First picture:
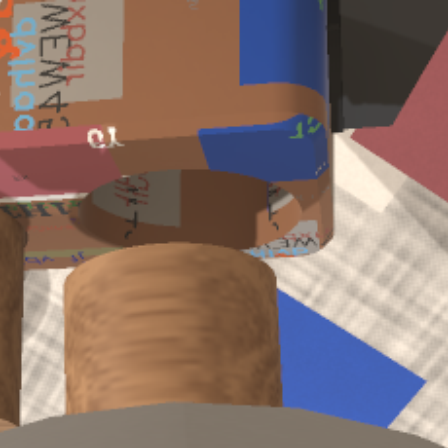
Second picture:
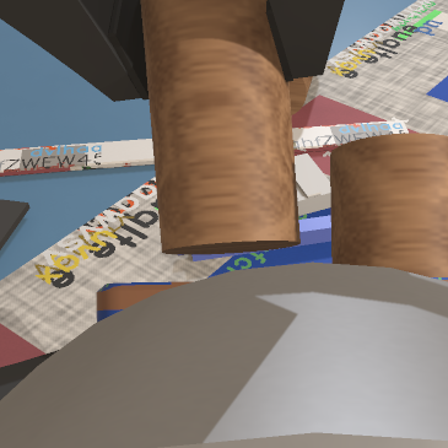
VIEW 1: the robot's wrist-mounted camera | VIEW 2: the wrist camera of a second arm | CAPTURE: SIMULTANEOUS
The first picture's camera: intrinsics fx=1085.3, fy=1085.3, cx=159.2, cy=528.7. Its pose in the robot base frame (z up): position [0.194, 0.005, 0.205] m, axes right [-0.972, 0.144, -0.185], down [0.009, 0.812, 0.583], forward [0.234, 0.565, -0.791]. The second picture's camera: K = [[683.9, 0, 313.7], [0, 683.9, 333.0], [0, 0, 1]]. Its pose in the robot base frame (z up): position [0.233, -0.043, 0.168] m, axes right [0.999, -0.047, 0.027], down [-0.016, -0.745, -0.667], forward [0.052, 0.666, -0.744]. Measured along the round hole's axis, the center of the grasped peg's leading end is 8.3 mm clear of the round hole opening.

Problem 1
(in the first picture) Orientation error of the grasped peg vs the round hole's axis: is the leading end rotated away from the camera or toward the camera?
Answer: away
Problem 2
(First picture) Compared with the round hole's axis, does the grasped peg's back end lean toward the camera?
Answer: yes
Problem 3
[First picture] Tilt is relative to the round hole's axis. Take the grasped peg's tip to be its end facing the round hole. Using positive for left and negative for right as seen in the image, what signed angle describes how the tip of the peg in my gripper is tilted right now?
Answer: 3°
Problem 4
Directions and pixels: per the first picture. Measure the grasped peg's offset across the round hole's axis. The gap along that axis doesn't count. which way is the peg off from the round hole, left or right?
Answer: left
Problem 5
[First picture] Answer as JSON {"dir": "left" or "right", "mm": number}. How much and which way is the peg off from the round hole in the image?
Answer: {"dir": "left", "mm": 2.3}
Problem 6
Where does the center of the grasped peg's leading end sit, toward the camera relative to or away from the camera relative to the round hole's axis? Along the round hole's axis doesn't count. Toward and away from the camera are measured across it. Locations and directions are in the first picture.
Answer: away
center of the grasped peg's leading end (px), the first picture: (169, 288)
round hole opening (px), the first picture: (189, 216)
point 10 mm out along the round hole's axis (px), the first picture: (188, 296)
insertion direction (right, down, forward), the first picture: [0.01, -1.00, 0.10]
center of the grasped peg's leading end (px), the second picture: (232, 248)
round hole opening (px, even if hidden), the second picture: (217, 291)
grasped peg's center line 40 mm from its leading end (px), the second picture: (215, 35)
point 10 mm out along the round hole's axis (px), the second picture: (216, 238)
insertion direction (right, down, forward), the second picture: [0.02, 1.00, -0.01]
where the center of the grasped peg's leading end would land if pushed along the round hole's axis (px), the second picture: (232, 291)
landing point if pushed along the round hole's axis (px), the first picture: (170, 223)
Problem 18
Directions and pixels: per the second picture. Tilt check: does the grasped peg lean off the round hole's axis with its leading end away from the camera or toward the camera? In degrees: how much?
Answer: away, 3°
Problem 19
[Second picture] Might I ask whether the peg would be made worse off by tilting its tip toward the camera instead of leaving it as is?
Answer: No
